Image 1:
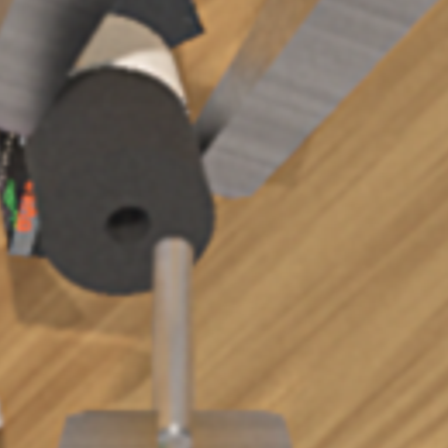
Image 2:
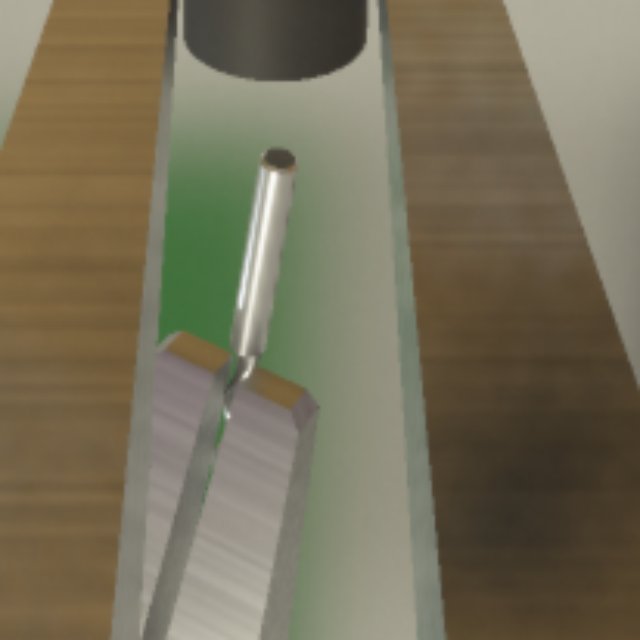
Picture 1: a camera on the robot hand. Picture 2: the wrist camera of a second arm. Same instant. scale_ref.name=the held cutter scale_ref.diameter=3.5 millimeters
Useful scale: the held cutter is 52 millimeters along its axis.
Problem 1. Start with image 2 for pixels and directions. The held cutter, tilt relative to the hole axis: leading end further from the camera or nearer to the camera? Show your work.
Leading end at [279, 158]
20 mm back along its center line: [251, 319]
If it were straight, that would be at [275, 337]
The difference has a component of 15.1 px further from the camera
At about 6.8 px/mm, that's 15.1 / 6.8 = 2.2 mm
Its back end leans asin(2.2 / 20) = 6° that way, so its leading end points nearer to the camera
Answer: Nearer

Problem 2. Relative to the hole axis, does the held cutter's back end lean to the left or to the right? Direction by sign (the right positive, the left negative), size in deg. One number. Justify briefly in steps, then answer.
Leading end at [279, 158]
20 mm back along its center line: [251, 319]
If it were straight, that would be at [275, 337]
The difference has a component of 24.3 px to the left
At about 10.56 px/mm, that's 24.3 / 10.56 = 2.3 mm
Its back end leans asin(2.3 / 20) = 7° that way, so its leading end points to the right
Answer: -7

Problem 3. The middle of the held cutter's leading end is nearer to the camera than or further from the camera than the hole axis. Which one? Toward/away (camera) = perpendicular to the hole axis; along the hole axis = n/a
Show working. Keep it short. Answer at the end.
Image 2: leading end at [279, 158], hole at [275, 34]
Image 1: leading end at [173, 251], hole at [128, 225]
Let g be the gap along the axis, d the offset away from image 2's camera, and s the offset to the right in image 2
s ≈ 0.7 mm
In image 2 it looks 11.0 mm out along the axis: 0.87 g - 0.49 d = 11.0
In image 1 it looks 3.1 mm out along the axis: 0.6 g + 0.66 d + 0.46 s = 3.1
Solving: g = 9.9 mm, d = -4.8 mm
Answer: Nearer
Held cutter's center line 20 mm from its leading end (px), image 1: [173, 413]
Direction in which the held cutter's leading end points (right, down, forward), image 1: [0.00, -0.74, 0.68]
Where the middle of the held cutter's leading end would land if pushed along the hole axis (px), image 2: [282, 61]
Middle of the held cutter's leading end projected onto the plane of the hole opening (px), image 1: [156, 186]
